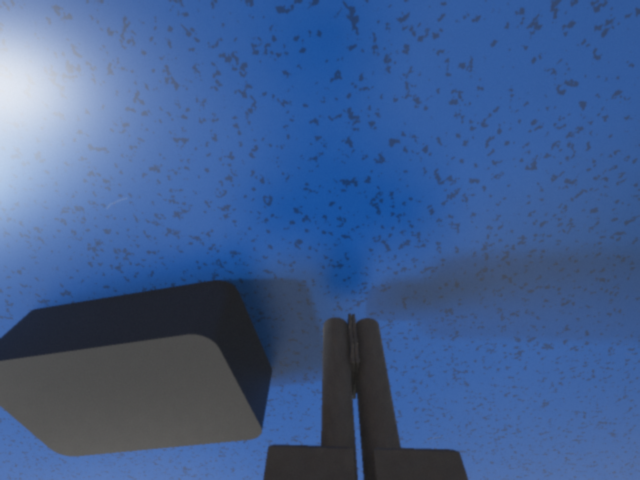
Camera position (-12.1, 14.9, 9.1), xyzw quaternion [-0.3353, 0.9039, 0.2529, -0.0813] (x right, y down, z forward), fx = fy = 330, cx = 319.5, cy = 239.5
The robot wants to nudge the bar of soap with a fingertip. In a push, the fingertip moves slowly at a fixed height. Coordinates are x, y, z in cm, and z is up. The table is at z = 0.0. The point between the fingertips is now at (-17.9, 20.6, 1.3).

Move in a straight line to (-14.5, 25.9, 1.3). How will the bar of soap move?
It slides along with almost no turn.

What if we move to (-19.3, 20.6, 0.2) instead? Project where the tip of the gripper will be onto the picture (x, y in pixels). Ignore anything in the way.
(375, 327)

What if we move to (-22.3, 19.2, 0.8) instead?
(462, 357)

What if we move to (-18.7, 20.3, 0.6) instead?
(370, 322)
